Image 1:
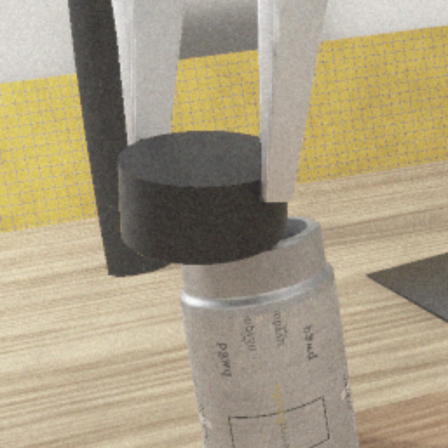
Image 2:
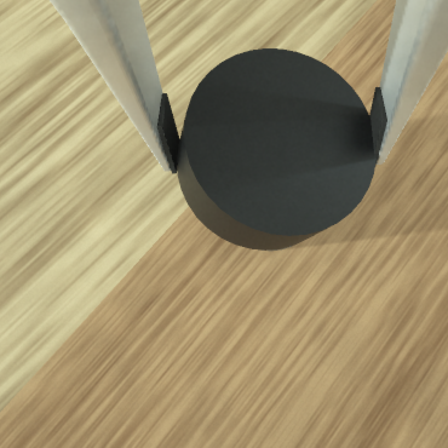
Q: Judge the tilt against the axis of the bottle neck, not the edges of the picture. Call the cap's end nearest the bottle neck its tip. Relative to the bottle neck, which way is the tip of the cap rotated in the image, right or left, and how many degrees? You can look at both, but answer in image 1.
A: Left, 8 degrees
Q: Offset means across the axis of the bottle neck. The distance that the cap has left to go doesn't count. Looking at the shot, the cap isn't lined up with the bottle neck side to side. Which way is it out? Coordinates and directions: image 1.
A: Left
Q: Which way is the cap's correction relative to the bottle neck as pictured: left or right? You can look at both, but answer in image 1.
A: Right
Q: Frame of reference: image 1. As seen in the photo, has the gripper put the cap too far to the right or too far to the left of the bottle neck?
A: It has put it too far to the left.
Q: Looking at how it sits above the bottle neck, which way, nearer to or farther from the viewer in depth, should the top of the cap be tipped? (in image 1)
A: Away from the viewer
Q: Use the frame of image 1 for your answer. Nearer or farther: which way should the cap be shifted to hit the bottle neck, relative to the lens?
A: Farther
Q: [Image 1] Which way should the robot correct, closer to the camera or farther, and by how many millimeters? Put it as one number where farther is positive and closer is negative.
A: +13.0 mm
